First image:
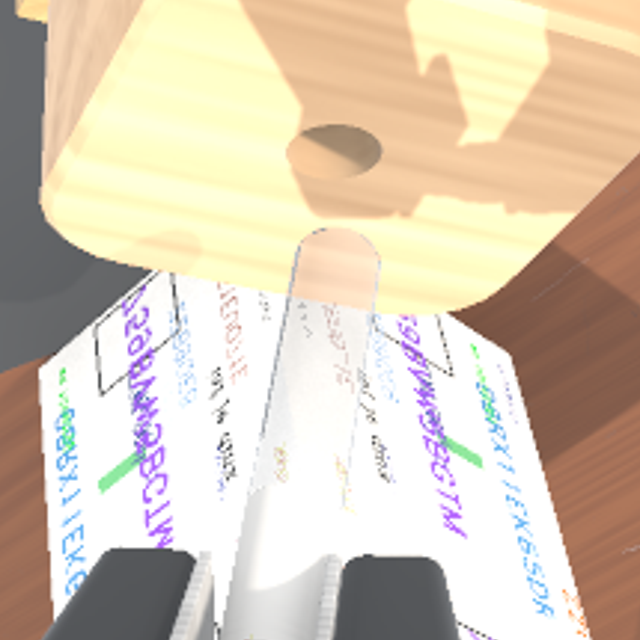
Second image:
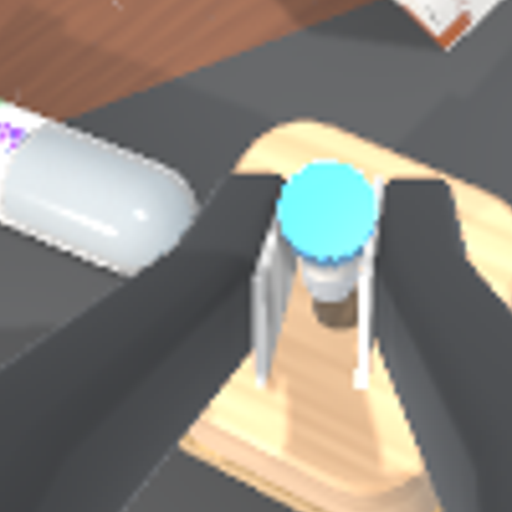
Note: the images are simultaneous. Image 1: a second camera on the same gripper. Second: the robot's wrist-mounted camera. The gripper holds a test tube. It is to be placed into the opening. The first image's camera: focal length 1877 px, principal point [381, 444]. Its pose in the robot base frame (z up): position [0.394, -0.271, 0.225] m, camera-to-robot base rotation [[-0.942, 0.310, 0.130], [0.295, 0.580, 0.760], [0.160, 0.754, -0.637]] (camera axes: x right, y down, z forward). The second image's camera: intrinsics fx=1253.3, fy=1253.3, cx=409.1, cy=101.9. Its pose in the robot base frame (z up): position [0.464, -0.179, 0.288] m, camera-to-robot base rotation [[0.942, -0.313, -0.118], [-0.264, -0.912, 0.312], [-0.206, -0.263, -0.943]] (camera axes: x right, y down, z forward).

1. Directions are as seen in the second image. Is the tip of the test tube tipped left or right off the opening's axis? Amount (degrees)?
left, 2 degrees
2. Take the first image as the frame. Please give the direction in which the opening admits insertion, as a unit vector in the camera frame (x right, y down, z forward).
[-0.04, -0.90, 0.43]
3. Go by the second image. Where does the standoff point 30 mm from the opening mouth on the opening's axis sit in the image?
[316, 232]
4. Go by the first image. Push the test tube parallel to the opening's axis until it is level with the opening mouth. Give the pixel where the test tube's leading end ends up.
[334, 150]
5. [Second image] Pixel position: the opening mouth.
[341, 303]
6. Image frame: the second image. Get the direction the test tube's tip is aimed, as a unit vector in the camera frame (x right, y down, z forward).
[-0.06, 0.24, 0.97]
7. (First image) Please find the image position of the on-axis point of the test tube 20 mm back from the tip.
[314, 396]
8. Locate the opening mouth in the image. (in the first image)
[334, 152]
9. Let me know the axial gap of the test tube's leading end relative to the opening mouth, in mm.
13.0 mm
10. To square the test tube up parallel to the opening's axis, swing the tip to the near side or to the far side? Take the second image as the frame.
near side
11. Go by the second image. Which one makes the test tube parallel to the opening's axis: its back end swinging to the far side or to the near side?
far side
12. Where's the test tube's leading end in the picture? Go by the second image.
[330, 276]
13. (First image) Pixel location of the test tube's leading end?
[338, 255]
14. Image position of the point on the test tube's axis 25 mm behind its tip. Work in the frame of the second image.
[330, 258]
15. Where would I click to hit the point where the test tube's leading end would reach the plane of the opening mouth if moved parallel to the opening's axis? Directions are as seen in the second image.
[340, 305]
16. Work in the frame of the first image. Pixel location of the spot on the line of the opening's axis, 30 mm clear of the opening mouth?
[343, 403]
